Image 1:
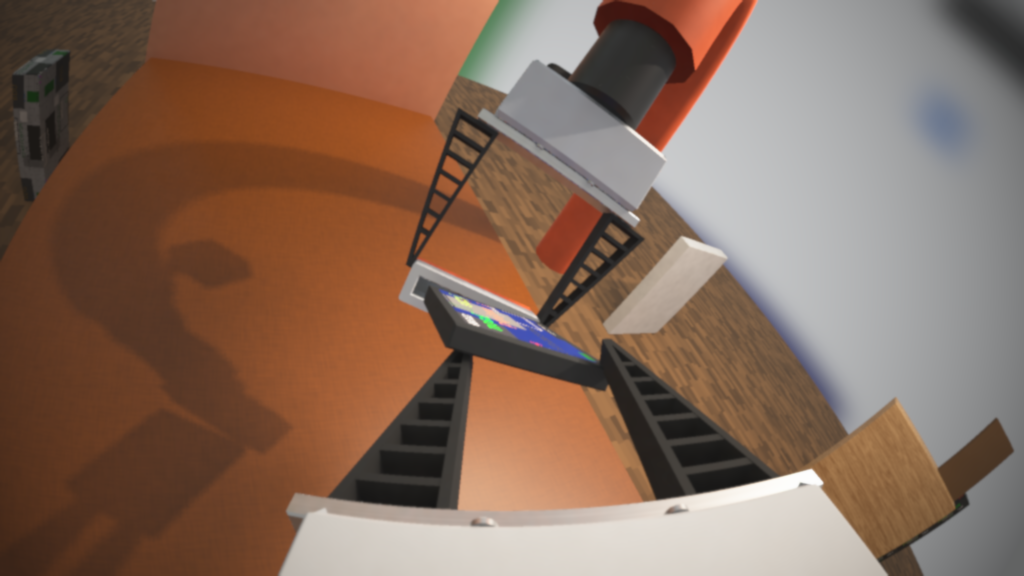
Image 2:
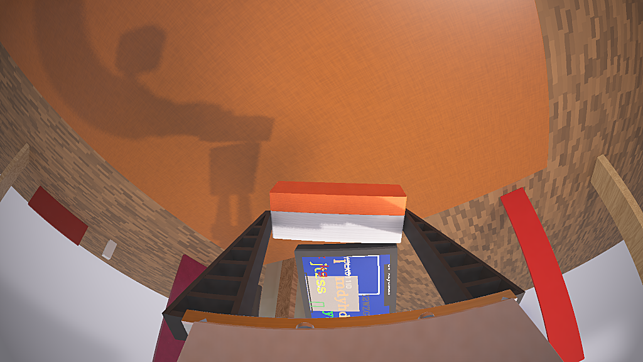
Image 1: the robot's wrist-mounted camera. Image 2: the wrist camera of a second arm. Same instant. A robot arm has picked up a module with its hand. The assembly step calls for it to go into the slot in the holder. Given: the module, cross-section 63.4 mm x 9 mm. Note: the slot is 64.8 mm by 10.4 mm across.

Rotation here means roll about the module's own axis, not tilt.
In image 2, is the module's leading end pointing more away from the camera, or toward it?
Toward
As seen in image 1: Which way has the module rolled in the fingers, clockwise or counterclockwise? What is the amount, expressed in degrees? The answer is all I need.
21 degrees clockwise
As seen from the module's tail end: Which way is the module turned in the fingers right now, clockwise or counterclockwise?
Clockwise
